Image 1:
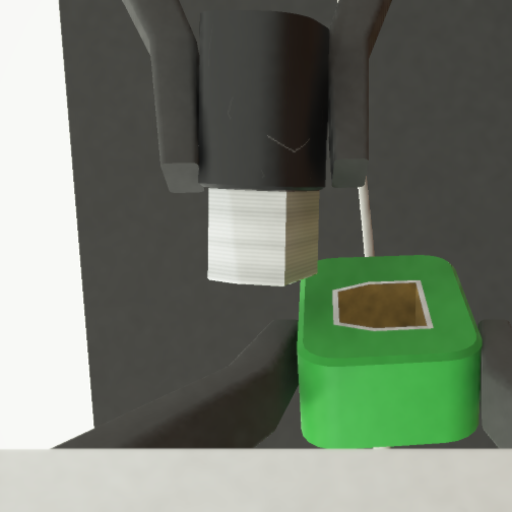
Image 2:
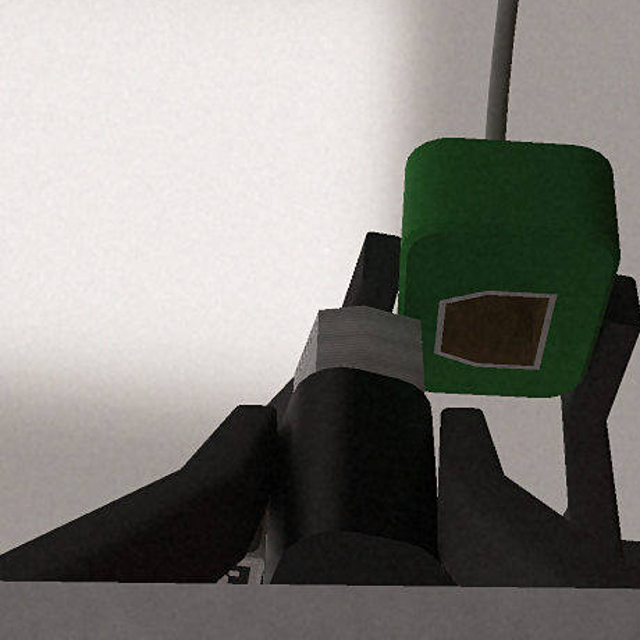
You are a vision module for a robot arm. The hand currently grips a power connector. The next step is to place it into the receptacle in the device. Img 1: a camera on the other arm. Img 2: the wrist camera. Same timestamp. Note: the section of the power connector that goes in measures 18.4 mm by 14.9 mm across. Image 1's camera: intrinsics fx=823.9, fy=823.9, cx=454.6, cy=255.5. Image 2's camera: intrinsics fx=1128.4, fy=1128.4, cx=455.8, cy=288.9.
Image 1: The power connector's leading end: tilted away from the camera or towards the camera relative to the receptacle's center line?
towards
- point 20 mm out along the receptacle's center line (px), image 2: [492, 443]
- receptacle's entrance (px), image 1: [380, 304]
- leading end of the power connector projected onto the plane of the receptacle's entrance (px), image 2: [356, 320]
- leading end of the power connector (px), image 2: [353, 352]
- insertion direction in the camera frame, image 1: [-0.03, 0.92, 0.38]
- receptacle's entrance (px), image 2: [492, 330]
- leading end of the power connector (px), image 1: [262, 277]
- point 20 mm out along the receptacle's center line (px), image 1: [379, 203]
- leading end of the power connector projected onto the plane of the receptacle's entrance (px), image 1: [264, 307]

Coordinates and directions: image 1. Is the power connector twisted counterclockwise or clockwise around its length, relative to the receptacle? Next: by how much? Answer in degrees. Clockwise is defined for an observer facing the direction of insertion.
17.2 degrees clockwise

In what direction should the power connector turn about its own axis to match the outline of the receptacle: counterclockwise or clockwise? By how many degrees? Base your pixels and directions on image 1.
17.2 degrees counterclockwise
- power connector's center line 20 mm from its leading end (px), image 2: [352, 445]
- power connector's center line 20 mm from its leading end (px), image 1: [264, 167]
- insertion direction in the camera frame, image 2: [0.02, -0.80, 0.60]

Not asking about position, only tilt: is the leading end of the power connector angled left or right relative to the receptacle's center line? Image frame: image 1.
left

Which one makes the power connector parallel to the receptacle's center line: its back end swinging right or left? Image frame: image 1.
left
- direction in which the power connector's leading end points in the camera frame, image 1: [-0.04, 0.99, 0.10]

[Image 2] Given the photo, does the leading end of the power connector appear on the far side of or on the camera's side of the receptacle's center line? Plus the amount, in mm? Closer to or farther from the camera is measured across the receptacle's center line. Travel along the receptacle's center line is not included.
1.5 mm to the camera's side

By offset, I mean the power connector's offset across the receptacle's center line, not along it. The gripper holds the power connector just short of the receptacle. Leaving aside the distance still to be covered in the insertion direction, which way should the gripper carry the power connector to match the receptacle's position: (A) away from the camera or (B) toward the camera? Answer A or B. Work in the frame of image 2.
A
